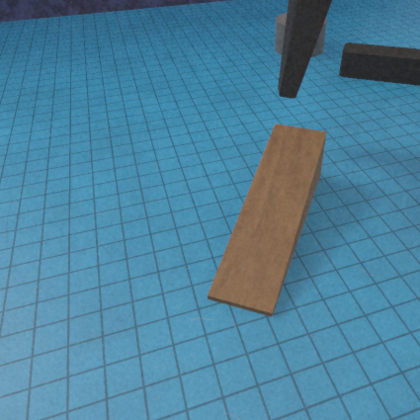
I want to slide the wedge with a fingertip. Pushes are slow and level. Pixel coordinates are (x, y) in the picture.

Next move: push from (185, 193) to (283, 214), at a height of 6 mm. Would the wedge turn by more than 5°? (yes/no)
yes
